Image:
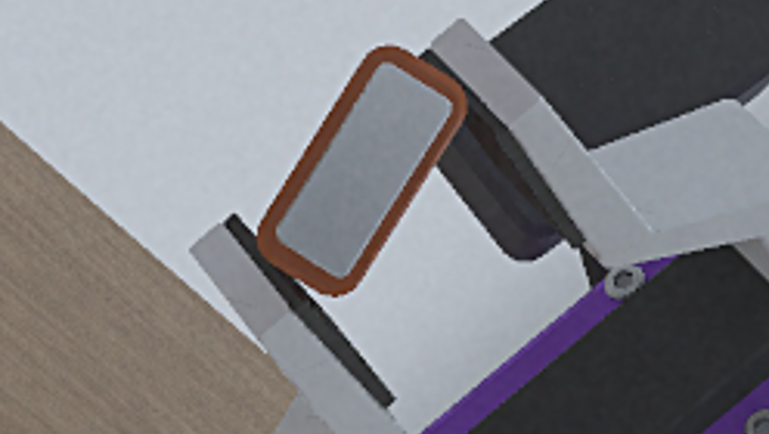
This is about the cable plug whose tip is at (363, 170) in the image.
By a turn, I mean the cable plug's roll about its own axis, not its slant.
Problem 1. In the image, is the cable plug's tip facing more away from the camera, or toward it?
Toward
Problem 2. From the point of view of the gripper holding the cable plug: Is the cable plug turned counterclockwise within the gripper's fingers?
No
